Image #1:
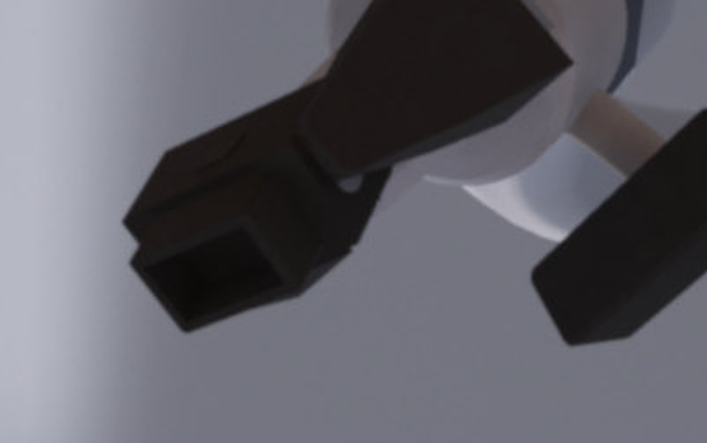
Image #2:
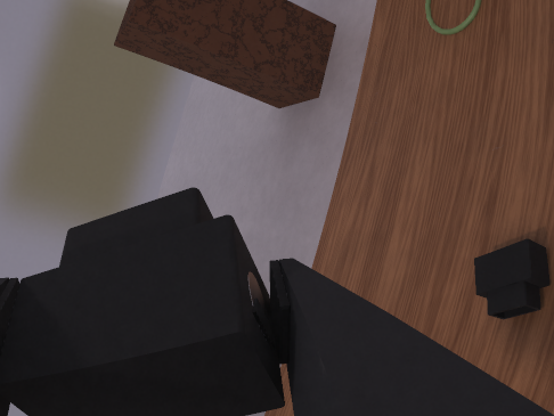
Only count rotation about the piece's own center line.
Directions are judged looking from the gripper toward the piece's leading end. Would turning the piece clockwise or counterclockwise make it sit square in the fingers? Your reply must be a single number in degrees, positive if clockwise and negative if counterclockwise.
17
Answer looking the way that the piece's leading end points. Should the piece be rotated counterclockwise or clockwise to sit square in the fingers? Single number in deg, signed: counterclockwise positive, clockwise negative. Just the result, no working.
-17
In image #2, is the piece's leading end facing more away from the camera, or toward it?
away
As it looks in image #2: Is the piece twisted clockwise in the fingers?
no
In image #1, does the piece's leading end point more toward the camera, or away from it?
toward
